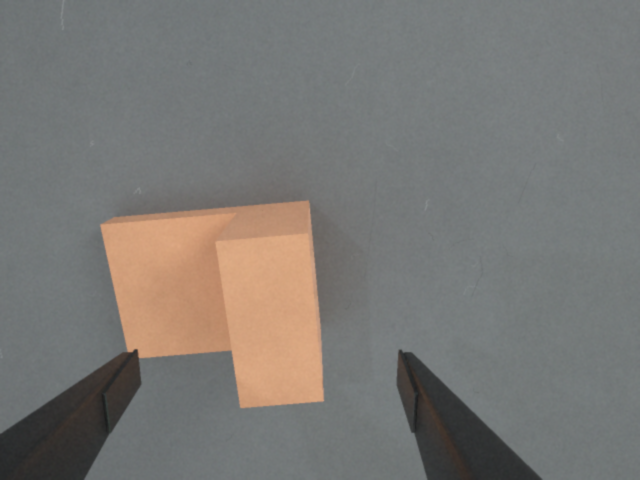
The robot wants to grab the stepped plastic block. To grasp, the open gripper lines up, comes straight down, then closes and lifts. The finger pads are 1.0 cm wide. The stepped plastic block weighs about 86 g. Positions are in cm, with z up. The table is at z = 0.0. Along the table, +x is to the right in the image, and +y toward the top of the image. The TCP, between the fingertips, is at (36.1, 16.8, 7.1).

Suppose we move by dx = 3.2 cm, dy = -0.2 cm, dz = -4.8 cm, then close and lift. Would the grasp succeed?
No

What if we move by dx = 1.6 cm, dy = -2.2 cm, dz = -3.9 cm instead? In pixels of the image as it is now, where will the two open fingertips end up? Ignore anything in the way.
(237, 362) and (422, 362)

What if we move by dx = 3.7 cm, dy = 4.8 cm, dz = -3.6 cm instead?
(296, 152) and (509, 154)

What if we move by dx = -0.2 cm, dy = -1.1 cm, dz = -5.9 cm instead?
(195, 309) and (363, 310)

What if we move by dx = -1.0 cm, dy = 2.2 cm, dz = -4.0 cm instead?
(145, 236) and (345, 237)

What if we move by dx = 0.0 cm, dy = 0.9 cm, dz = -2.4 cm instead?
(166, 292) and (383, 293)

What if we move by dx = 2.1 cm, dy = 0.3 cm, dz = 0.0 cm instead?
(225, 356) and (482, 356)

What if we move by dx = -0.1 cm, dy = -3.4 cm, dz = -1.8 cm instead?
(171, 434) and (379, 433)
